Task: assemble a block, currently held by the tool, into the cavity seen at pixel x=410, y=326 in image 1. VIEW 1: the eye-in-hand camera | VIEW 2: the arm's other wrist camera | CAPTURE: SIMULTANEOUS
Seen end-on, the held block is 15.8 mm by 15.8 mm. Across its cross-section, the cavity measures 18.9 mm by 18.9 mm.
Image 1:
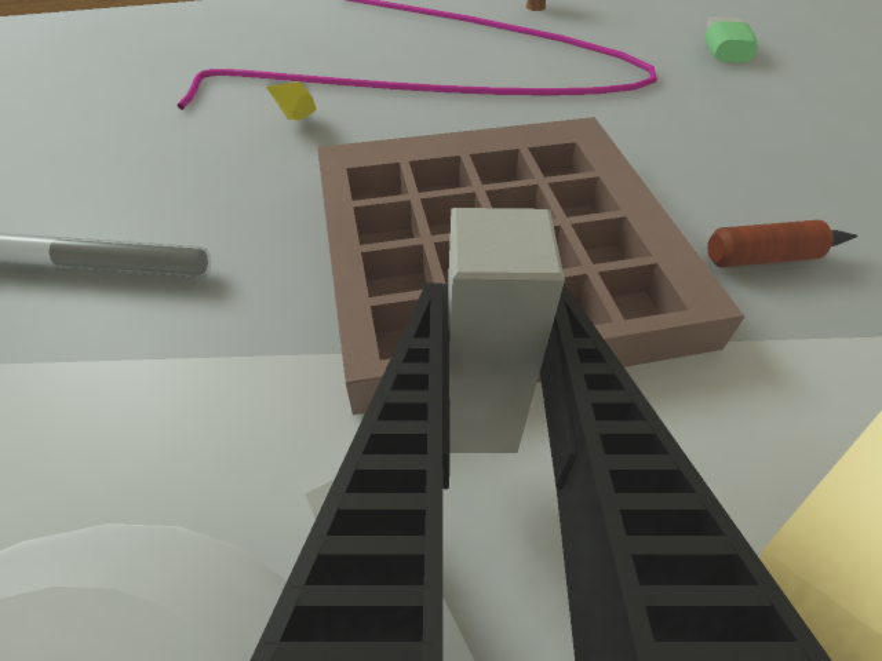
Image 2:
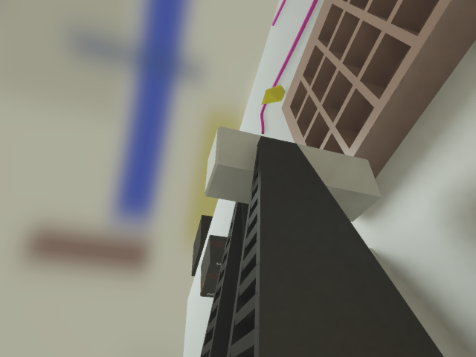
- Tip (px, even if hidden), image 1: (479, 422)
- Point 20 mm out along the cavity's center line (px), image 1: (407, 272)
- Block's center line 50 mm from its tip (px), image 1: (502, 258)
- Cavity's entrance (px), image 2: (328, 160)
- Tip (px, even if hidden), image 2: (361, 191)
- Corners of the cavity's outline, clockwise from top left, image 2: (331, 132), (345, 155), (325, 188), (314, 164)
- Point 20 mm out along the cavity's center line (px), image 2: (288, 151)
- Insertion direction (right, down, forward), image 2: [0.96, 0.17, 0.21]
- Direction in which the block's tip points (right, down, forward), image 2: [0.96, 0.18, 0.21]
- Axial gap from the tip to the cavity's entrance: 3.0 mm
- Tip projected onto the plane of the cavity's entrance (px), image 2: (369, 192)
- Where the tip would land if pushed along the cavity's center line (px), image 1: (478, 429)
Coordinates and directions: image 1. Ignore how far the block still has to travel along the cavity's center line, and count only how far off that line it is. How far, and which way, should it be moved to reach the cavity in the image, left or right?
17.2 mm left
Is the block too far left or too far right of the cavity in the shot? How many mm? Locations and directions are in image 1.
Right, 17.2 mm
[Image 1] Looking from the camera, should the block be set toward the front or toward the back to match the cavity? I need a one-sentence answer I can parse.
It should be set toward the back.
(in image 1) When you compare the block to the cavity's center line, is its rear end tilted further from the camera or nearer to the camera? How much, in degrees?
0°
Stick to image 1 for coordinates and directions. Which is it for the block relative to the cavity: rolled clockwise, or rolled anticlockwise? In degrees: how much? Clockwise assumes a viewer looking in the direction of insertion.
Clockwise, 12°
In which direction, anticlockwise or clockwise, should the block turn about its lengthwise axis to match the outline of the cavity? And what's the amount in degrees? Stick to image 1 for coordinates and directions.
Anticlockwise, 12°
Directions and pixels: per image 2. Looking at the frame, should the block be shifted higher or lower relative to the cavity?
Higher
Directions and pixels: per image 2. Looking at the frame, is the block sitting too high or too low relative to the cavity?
Too low
